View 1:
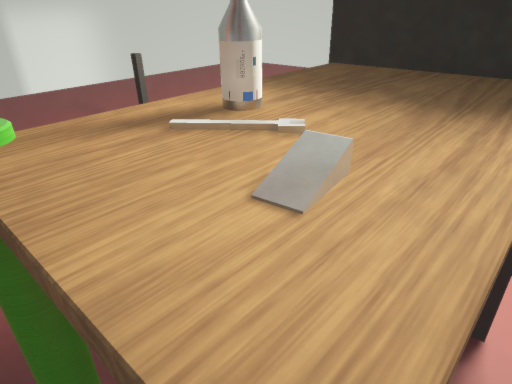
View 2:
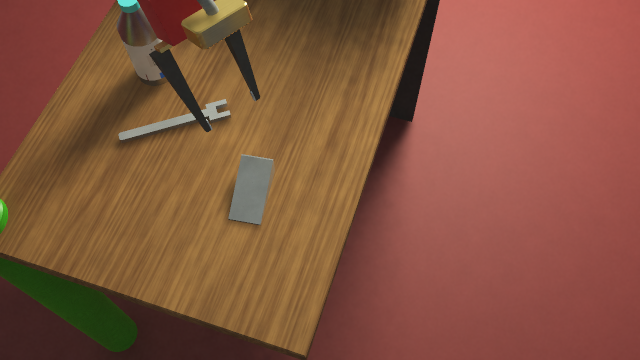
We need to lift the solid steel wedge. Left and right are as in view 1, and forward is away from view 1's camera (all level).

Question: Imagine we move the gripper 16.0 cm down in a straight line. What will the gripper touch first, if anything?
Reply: The table
